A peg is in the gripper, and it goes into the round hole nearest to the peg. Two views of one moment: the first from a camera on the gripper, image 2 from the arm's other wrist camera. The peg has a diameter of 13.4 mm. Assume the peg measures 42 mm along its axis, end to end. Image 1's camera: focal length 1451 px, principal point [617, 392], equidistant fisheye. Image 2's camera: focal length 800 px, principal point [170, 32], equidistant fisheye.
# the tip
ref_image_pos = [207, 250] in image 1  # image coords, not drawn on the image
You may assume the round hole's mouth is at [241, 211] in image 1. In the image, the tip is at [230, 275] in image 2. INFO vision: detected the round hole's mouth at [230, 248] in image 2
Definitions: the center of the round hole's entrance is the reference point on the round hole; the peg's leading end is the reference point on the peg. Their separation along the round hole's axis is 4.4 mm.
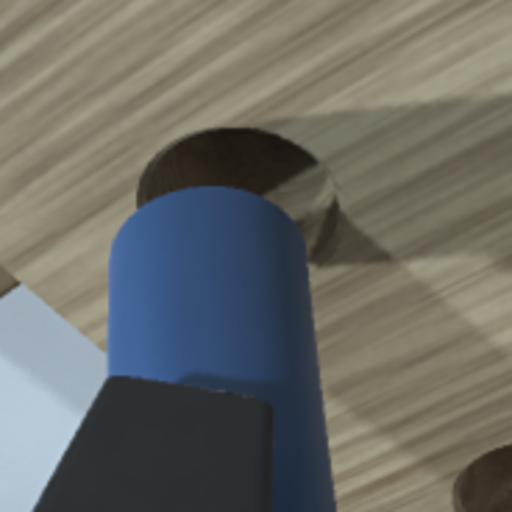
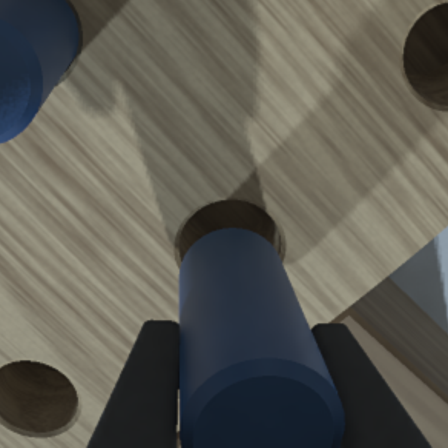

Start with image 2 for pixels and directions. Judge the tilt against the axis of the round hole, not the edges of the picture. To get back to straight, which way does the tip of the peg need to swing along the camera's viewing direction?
Toward the camera

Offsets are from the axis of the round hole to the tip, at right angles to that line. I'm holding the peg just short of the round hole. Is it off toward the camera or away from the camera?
It's off away from the camera.
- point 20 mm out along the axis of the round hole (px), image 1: [202, 428]
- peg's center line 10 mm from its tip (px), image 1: [212, 361]
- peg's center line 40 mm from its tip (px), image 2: [261, 425]
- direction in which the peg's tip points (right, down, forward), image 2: [0.01, -0.02, 1.00]
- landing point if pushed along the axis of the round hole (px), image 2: [229, 260]
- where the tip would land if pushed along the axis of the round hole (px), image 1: [216, 208]
